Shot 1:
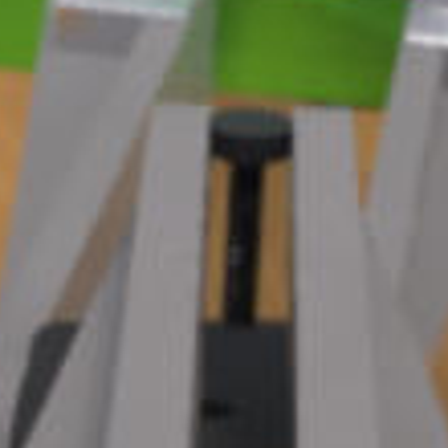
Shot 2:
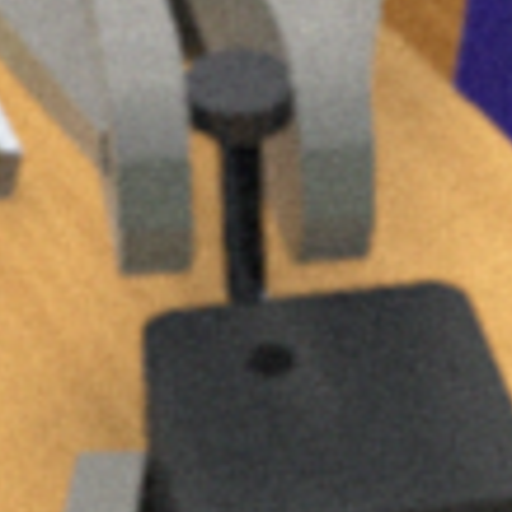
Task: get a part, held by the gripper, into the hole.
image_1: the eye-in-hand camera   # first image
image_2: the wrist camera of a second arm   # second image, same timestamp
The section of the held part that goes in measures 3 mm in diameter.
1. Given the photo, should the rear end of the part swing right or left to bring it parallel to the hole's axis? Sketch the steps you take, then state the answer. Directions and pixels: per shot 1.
Leading end at (238, 323)
10 mm back along its center line: (245, 209)
If it were straight, that would be at (241, 210)
The difference has a component of 4.1 px right
At about 12.45 px/mm, that's 4.1 / 12.45 = 0.3 mm
Its rear end leans asin(0.3 / 10) = 2° that way, so its leading end points left
Answer: Left

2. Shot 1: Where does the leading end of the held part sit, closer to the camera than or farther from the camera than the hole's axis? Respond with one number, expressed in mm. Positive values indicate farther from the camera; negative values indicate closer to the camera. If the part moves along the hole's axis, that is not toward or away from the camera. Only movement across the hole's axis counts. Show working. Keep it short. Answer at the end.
Shot 1: leading end at (238, 323), hole at (213, 408)
Shot 2: leading end at (246, 294), hole at (271, 359)
Let g be the gap along the axis, d the offset away from shot 1's camera, and s the offset to the right in shot 1
s ≈ 1.9 mm
In shot 1 it looks 6.8 mm out along the axis: 0.87 g + 0.5 d = 6.8
In shot 2 it looks 4.4 mm out along the axis: 0.75 g - 0.65 d - 0.1 s = 4.4
Solving: g = 7.1 mm, d = 1.2 mm
Answer: 1.2

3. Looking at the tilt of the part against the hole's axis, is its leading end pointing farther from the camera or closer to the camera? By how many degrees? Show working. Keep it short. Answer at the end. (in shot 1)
Leading end at (238, 323)
10 mm back along its center line: (245, 209)
If it were straight, that would be at (241, 210)
The difference has a component of 1.2 px farther from the camera
At about 4.98 px/mm, that's 1.2 / 4.98 = 0.2 mm
Its rear end leans asin(0.2 / 10) = 1° that way, so its leading end points closer to the camera
Answer: 1° closer
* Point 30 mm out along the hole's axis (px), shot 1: (219, 63)
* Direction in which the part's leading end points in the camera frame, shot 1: [-0.07, 0.96, 0.26]
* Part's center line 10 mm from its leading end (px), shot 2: (241, 176)
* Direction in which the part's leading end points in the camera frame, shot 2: [-0.02, 0.76, 0.65]
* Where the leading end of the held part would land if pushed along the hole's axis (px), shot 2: (245, 373)
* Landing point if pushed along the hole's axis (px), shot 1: (236, 401)

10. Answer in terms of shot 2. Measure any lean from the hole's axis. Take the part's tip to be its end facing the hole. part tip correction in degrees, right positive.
-2

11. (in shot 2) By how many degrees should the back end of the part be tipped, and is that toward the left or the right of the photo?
2°, toward the right.

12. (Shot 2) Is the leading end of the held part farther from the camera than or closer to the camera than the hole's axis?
Closer

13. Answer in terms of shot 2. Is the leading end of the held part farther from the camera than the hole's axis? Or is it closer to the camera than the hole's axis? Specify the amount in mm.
1.5 mm closer
